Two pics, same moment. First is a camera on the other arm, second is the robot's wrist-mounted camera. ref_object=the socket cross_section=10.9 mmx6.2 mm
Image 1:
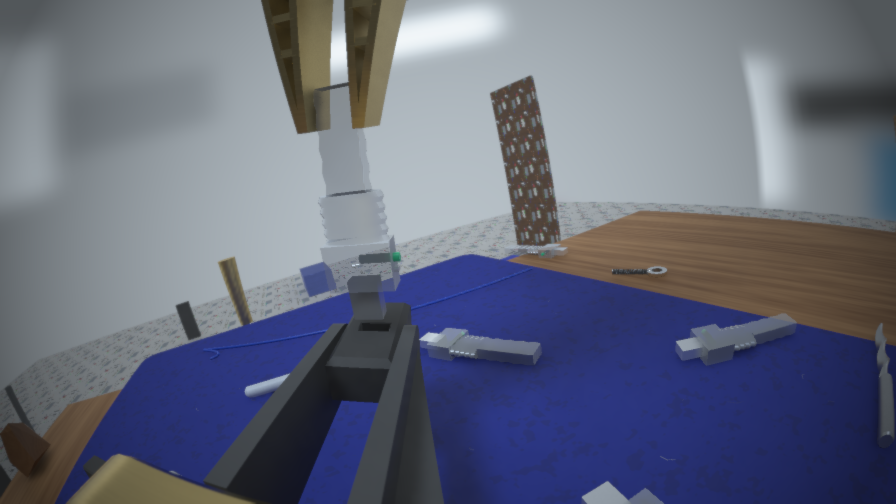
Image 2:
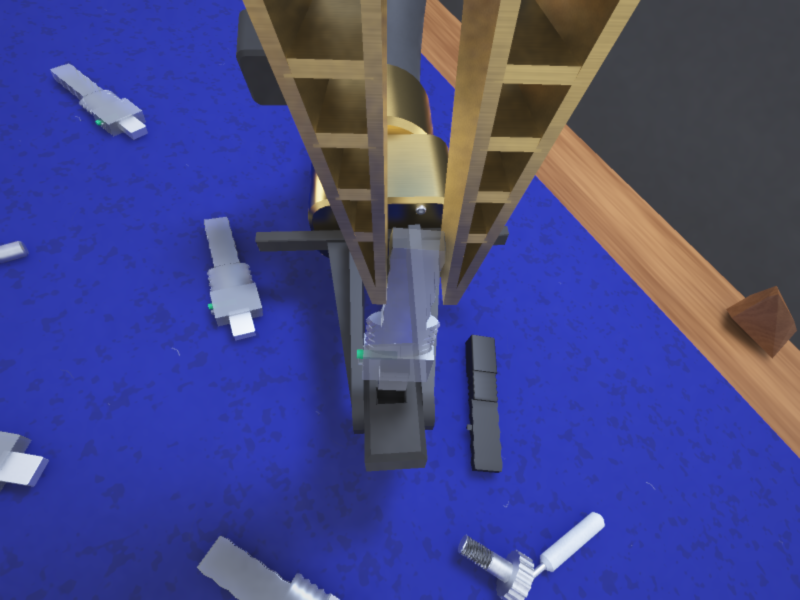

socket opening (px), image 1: [374, 326]
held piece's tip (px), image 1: [371, 316]
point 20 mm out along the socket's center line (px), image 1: [369, 273]
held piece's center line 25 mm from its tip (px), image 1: [357, 247]
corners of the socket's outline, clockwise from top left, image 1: [361, 322], [391, 322], [388, 330], [357, 330]
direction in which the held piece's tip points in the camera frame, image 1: [0.09, 0.94, 0.33]
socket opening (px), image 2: [391, 395]
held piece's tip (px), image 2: [391, 383]
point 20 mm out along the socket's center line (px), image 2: [391, 373]
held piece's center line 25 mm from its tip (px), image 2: [398, 349]
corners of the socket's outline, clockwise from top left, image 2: [376, 387], [405, 386], [406, 402], [377, 403]
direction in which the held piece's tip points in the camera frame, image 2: [-0.11, 0.60, 0.79]
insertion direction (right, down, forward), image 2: [-0.04, 0.56, 0.83]
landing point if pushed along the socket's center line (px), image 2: [391, 388]
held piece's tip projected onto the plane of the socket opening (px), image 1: [372, 329]
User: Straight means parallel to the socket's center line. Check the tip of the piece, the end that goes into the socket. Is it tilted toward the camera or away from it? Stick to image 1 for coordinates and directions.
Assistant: Away from it
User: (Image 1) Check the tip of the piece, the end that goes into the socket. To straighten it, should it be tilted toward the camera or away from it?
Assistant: Toward the camera
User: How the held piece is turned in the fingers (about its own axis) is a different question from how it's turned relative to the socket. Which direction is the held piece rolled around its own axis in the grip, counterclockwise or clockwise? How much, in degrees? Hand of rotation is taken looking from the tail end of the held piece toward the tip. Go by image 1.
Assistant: counterclockwise, 0.1°
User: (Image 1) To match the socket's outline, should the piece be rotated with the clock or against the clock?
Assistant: against
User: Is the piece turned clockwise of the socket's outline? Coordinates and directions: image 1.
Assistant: Yes.
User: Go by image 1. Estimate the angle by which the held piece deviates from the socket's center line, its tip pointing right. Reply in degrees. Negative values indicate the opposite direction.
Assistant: 5.1
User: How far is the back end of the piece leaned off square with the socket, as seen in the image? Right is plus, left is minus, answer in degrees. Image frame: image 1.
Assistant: -5.1°
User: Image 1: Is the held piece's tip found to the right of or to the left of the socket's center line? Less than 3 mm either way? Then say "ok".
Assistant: ok
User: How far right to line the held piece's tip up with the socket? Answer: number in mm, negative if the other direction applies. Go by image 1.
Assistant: 0.9
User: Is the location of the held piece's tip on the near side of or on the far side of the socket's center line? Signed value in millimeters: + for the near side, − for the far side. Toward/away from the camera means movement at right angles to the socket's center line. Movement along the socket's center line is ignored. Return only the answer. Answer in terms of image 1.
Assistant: 2.3
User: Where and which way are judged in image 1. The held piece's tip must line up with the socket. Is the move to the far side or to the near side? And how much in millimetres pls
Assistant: far side, 2.3 mm
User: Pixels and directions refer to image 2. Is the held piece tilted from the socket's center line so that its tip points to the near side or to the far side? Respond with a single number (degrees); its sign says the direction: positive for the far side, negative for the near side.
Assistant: -3.5
